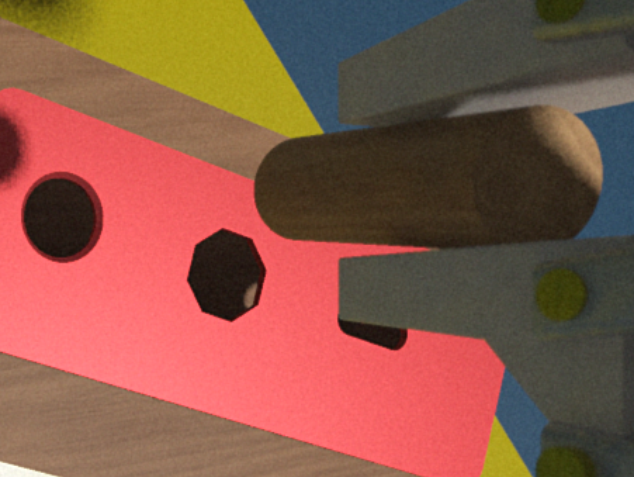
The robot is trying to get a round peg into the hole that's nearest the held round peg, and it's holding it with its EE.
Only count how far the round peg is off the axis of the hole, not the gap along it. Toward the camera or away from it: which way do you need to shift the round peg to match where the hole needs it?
Toward

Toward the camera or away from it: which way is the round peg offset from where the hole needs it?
Away

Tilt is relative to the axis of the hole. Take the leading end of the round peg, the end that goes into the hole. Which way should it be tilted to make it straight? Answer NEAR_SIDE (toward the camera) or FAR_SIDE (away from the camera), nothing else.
NEAR_SIDE

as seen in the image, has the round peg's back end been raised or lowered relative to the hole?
it's been lowered.

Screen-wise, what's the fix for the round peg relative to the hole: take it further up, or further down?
Take it further up on the screen.

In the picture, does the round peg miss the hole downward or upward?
It misses downward in the picture.
